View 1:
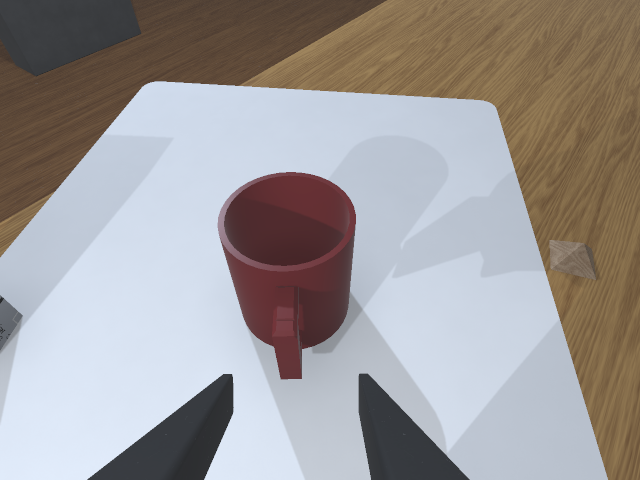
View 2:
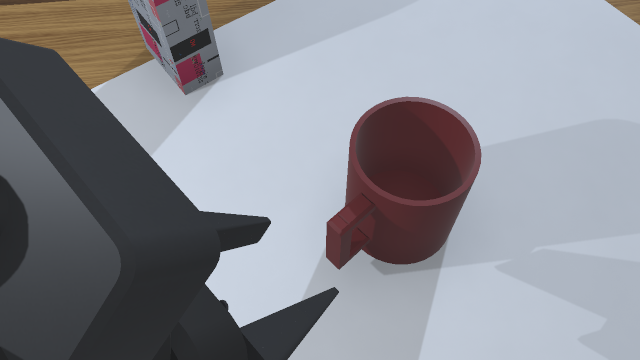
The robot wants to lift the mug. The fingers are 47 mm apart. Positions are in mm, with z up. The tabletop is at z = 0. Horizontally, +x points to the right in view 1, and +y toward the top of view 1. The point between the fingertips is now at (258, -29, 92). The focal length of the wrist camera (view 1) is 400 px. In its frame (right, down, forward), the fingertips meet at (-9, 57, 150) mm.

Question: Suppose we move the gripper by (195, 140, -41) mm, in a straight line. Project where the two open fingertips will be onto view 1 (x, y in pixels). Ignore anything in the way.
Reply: (559, 208) and (629, 207)

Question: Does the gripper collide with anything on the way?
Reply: No
